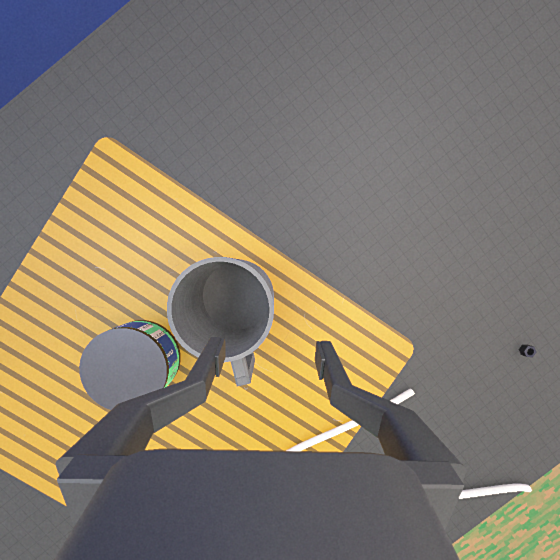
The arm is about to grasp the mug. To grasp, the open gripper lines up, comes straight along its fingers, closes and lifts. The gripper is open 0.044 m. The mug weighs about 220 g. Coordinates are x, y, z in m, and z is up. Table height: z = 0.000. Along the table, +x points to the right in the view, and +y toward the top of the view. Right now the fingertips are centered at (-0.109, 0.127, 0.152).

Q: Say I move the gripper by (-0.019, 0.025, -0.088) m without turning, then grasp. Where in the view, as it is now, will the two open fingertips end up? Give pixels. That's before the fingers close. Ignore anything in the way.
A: (223, 283) and (274, 285)

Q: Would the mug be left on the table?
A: No
